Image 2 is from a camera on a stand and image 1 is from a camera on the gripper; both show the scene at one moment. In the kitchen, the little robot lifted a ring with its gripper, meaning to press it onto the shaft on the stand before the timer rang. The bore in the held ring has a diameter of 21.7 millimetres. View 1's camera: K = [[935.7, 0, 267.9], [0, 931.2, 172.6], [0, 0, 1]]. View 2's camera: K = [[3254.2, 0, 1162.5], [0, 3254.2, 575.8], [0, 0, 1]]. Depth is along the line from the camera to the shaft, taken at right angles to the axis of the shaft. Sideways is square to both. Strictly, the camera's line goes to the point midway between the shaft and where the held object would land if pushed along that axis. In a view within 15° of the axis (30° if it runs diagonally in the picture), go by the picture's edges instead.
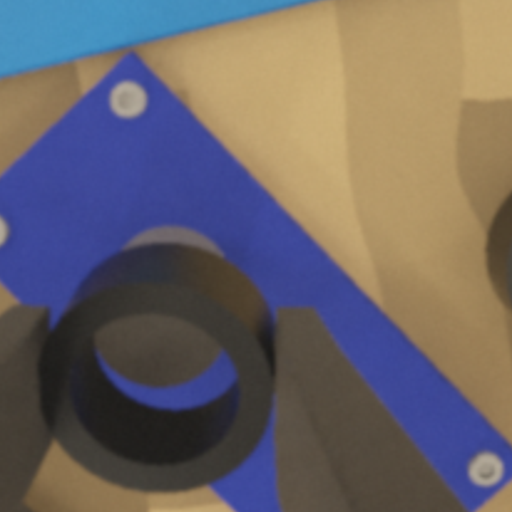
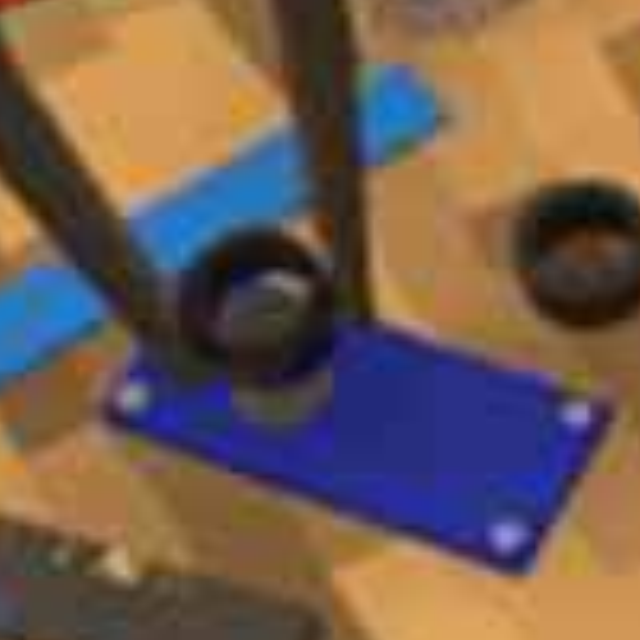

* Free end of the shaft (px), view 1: (159, 321)
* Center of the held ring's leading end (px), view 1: (170, 341)
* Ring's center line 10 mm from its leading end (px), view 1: (159, 376)
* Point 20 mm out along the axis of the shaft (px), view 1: (143, 368)
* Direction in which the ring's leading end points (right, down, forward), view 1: [0.05, -0.29, 0.96]
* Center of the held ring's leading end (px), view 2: (269, 325)
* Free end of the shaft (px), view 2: (261, 332)
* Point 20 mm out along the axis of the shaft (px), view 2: (238, 277)
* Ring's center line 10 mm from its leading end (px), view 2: (257, 305)
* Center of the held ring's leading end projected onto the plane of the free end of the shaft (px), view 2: (273, 336)
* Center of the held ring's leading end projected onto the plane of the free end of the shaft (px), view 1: (172, 332)
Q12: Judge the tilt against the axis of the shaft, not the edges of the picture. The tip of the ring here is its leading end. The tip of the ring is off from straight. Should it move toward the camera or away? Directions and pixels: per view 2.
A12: toward
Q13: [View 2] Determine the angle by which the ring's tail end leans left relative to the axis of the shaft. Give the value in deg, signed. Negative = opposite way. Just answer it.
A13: 3.8
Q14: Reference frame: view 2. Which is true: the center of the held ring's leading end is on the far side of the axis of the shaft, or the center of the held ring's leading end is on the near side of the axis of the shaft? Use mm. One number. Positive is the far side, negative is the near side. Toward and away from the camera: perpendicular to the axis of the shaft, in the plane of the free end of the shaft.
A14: -2
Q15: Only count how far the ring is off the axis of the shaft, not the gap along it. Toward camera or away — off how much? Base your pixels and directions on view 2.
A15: 2 mm toward the camera.
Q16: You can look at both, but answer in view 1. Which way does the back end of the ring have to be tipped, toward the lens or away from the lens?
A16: Toward the lens
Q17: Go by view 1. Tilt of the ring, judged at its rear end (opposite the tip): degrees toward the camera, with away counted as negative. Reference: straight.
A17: -9.8°
